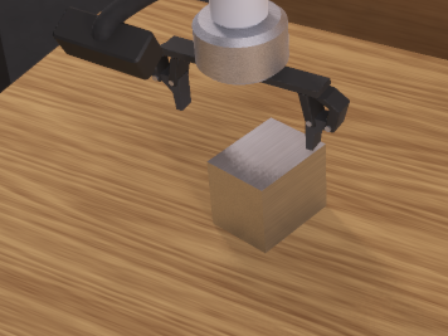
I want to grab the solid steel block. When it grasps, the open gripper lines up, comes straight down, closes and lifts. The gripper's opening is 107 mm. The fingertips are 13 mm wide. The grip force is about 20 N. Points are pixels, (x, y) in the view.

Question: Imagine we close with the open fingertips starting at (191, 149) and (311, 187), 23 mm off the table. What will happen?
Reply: A finger hits the solid steel block on the way in.
